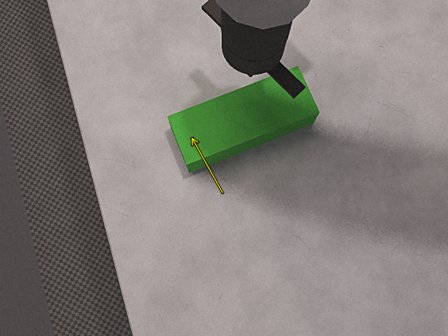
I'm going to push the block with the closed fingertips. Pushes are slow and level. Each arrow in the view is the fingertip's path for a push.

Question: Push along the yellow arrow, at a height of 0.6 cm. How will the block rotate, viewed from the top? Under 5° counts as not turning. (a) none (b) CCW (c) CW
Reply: c
